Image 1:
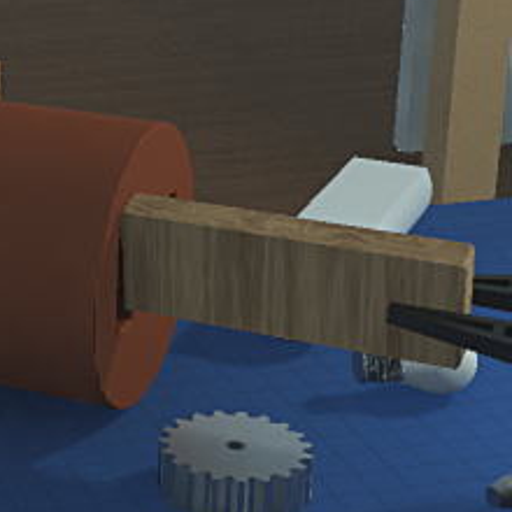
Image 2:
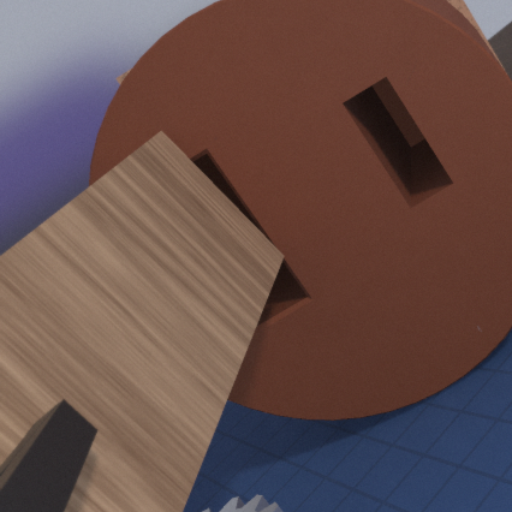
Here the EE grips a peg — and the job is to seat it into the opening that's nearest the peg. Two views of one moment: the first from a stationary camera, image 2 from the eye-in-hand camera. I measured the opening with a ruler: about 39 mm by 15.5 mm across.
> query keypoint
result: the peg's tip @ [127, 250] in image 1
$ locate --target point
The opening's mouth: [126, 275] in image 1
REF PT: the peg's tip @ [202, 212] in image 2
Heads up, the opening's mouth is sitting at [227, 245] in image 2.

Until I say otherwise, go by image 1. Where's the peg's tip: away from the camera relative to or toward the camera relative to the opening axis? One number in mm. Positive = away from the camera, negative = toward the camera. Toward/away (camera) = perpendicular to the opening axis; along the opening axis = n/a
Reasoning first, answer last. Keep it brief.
Image 1: leading end at [127, 250], opening at [126, 275]
Image 2: leading end at [202, 212], opening at [227, 245]
Let g be the gap along the axis, d the offset away from image 1's camera, and s the offset downward in image 1
s ≈ -8.3 mm
In image 1 it looks -1.1 mm out along the axis: 0.95 g + 0.31 d = -1.1
In image 2 it looks -8.3 mm across the axis (right is positive): 0.78 d + 0.63 s = -8.3
Solving: g = 0.1 mm, d = -3.9 mm
Final answer: -3.9
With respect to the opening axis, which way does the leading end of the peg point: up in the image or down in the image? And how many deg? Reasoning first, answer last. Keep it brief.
Leading end at [127, 250]
50 mm back along its center line: [275, 275]
If it were straight, that would be at [275, 275]
The difference has a component of 0.0 px down in the image
At about 3.11 px/mm, that's 0.0 / 3.11 = 0.0 mm
Its tail end leans asin(0.0 / 50) = 0° that way
Final answer: 0°
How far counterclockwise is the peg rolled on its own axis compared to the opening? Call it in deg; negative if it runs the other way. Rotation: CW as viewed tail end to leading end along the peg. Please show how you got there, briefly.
Across its leading end, its midline runs from [125, 204] to [128, 294]
Matched to the opening, that would run from [128, 201] to [125, 298]
So it's rolled about 9° counterclockwise
Final answer: 9
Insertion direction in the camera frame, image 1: [-0.87, -0.14, 0.48]
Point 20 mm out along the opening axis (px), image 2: [205, 283]
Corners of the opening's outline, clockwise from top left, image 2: [145, 191], [205, 154], [307, 298], [249, 332]
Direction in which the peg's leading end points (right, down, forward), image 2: [-0.02, -0.23, 0.97]
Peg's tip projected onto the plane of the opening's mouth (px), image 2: [202, 212]
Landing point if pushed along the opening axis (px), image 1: [126, 250]
